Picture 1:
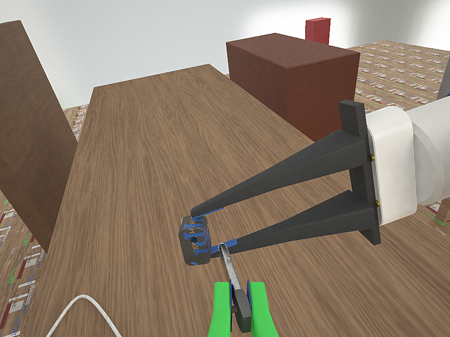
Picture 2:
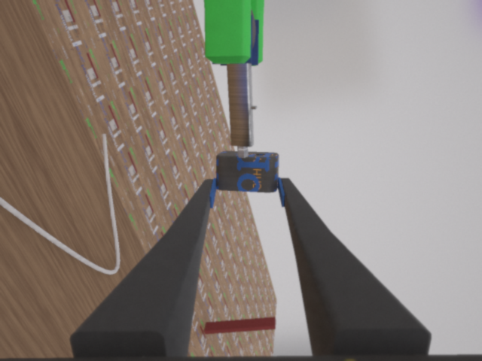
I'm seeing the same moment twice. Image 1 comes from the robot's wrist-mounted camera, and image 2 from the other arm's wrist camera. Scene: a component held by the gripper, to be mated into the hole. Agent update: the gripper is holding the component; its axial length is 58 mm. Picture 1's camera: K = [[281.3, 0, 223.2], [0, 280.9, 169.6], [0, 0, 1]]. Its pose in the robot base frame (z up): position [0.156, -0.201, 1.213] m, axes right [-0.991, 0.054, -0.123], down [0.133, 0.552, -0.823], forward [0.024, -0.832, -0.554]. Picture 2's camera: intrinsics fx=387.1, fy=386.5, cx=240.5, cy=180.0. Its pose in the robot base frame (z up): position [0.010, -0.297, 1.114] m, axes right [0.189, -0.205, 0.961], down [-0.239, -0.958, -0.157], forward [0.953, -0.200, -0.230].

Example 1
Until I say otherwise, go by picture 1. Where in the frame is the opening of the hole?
(193, 240)

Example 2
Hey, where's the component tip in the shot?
(221, 245)

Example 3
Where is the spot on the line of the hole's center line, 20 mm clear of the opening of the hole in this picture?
(190, 261)

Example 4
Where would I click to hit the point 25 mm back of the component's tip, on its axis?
(230, 273)

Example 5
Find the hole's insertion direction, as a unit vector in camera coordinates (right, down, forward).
[0.00, -0.37, 0.93]

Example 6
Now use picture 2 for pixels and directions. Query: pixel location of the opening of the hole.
(260, 154)

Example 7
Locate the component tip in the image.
(242, 156)

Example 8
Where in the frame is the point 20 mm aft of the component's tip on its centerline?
(240, 109)

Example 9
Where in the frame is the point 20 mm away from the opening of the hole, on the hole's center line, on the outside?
(260, 110)

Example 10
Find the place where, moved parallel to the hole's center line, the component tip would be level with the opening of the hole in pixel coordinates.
(242, 159)

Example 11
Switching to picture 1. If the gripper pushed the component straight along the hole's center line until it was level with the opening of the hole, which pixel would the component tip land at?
(221, 243)

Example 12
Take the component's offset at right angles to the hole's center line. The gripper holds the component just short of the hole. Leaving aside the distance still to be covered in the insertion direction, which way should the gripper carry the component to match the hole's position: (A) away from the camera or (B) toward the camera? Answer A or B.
B

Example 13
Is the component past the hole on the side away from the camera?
Yes

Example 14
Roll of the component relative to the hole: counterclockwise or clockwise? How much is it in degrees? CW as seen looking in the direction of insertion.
Unclear from this view: somewhere between 15.0° clockwise and 17.0° counterclockwise. A closer look or another angle would help.

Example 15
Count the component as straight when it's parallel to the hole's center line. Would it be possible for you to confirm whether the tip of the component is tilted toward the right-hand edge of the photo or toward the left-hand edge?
It is tilted toward the left-hand edge.

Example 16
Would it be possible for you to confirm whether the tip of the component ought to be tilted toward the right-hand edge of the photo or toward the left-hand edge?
It ought to be tilted toward the right-hand edge.

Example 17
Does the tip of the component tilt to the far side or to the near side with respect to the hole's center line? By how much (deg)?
2.0° to the far side

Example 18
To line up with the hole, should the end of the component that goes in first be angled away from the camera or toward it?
toward

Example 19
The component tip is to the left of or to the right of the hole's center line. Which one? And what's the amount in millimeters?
17.2 mm right

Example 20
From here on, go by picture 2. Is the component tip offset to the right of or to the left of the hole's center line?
Left

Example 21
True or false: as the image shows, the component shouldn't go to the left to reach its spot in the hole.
True
